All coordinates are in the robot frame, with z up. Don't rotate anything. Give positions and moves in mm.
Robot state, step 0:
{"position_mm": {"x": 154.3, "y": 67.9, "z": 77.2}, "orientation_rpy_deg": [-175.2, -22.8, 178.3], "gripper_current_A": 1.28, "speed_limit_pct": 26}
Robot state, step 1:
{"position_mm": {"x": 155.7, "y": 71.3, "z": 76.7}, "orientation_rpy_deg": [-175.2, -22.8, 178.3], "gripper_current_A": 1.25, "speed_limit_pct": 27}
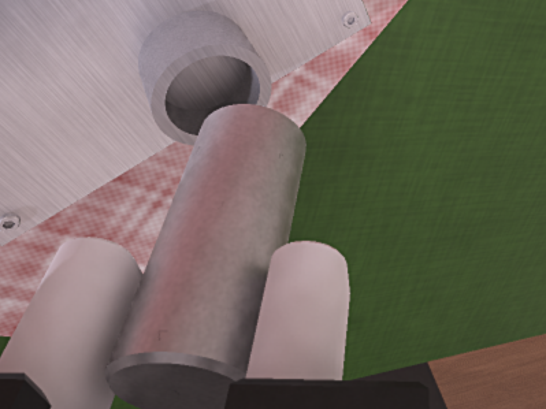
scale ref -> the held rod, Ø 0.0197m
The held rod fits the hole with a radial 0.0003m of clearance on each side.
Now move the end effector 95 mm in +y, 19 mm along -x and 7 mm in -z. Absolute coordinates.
{"x": 136.7, "y": 166.3, "z": 69.7}
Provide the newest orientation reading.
[-175.2, -22.8, 178.3]
